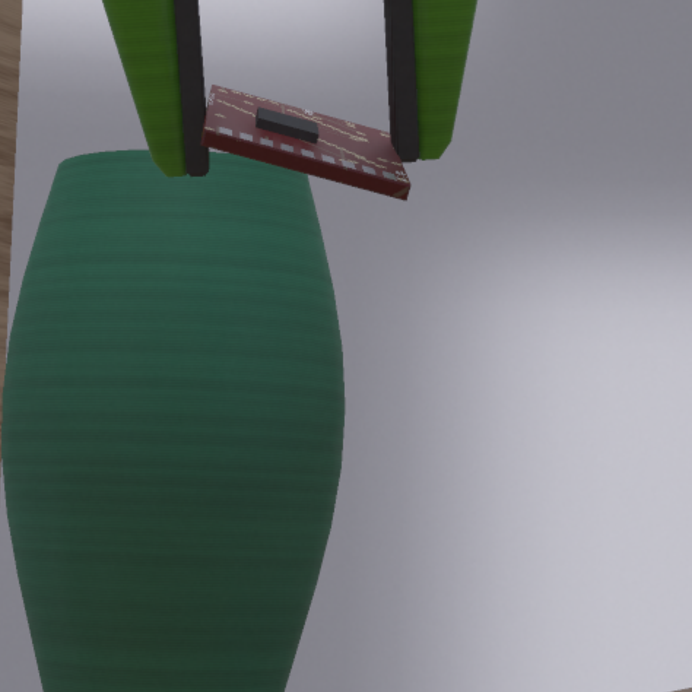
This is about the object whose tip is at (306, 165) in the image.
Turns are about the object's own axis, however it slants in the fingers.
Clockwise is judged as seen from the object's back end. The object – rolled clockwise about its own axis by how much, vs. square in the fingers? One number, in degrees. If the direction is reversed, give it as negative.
-19

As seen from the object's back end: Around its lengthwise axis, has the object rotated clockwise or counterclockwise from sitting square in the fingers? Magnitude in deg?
Counterclockwise, 19°

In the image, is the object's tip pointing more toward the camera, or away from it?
Toward

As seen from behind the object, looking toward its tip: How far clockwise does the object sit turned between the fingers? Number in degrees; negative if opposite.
-19
